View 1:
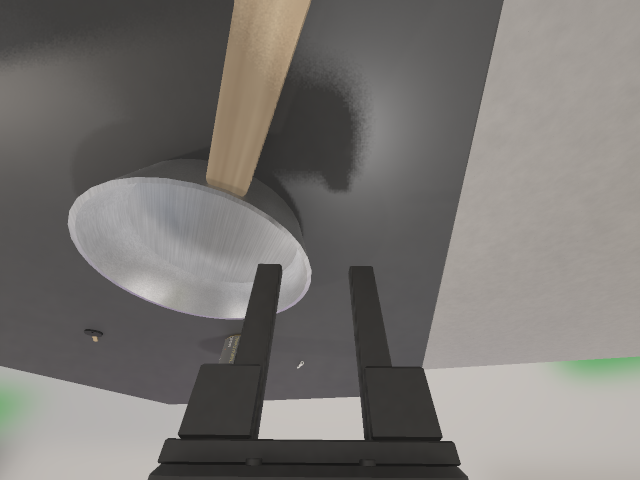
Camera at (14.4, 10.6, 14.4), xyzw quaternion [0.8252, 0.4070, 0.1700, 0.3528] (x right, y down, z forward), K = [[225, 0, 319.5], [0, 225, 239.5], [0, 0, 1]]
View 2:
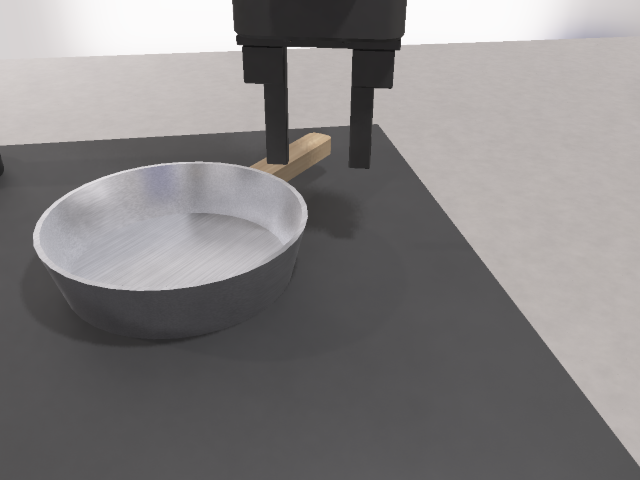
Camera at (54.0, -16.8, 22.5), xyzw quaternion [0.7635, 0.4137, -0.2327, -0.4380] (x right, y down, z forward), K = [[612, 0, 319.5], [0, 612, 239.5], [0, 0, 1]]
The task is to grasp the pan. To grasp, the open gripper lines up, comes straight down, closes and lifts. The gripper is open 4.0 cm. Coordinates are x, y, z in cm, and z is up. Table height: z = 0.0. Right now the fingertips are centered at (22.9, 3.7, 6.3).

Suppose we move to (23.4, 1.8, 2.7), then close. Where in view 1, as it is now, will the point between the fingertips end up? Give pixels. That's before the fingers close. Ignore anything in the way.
(301, 242)

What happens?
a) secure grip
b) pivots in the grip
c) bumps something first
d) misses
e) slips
b
